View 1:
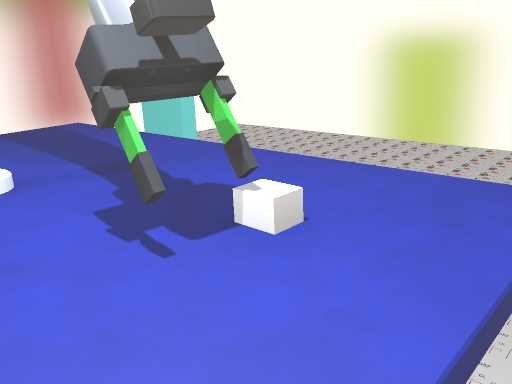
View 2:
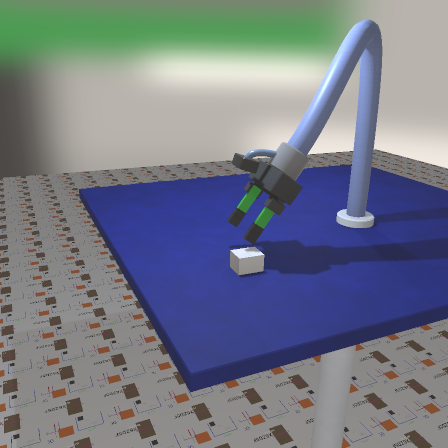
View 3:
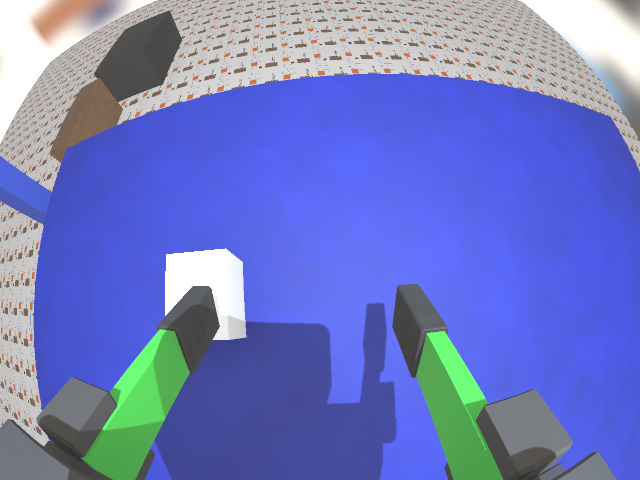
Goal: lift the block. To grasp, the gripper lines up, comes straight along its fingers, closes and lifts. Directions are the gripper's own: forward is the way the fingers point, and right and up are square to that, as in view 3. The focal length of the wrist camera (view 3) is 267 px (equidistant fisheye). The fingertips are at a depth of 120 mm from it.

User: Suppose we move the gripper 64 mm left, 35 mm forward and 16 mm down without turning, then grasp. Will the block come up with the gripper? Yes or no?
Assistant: Yes

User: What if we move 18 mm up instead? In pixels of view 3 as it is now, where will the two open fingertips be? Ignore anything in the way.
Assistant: [209, 275] and [397, 273]

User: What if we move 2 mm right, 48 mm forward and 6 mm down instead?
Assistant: [245, 277] and [377, 276]

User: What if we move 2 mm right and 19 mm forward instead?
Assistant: [230, 290] and [389, 288]

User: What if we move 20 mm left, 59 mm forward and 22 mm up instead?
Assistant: [214, 233] and [342, 230]

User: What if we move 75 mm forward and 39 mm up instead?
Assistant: [247, 202] and [370, 199]

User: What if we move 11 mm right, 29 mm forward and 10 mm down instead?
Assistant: [252, 297] and [398, 295]

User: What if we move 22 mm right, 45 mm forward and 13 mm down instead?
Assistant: [276, 289] and [408, 286]
